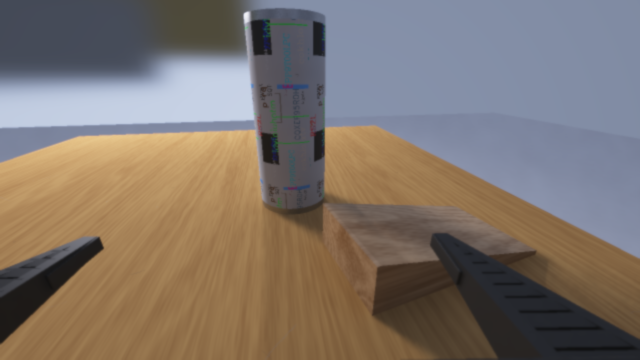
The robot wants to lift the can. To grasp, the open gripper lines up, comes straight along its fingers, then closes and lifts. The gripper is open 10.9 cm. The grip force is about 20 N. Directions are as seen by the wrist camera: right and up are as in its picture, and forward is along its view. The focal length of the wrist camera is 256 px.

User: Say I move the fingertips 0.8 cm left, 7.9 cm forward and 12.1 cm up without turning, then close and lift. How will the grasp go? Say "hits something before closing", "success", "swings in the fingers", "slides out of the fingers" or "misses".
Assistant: success

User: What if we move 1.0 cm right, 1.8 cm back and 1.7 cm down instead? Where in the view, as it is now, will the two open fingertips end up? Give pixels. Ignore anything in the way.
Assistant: (84, 326) and (499, 320)

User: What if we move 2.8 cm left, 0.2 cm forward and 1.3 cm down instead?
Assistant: (23, 279) and (346, 276)
